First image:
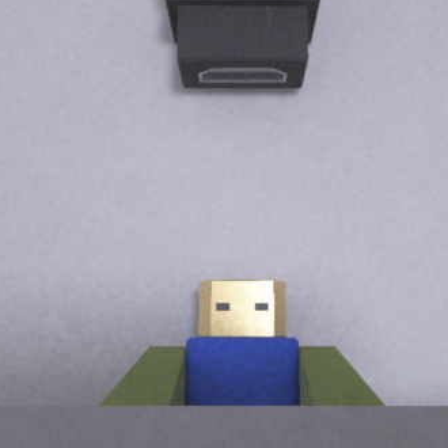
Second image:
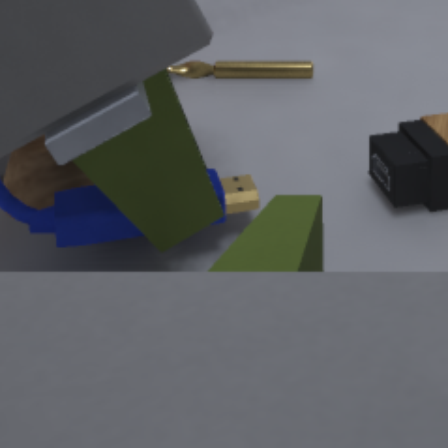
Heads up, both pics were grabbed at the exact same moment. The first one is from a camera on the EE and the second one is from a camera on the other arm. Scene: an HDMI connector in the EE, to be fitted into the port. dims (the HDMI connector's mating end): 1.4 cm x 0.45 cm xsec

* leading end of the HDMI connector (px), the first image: (242, 281)
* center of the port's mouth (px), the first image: (242, 75)
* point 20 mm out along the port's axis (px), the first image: (242, 185)
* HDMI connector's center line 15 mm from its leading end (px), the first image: (242, 376)
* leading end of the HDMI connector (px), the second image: (254, 189)
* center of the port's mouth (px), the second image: (380, 170)
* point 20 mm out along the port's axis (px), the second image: (312, 180)
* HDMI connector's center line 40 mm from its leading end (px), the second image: (96, 213)
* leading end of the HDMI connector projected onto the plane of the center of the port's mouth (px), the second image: (380, 170)
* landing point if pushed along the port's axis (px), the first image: (242, 75)

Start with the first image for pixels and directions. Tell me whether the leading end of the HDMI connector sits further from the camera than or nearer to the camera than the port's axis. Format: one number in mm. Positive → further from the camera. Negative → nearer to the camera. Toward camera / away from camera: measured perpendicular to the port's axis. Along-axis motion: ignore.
0.0
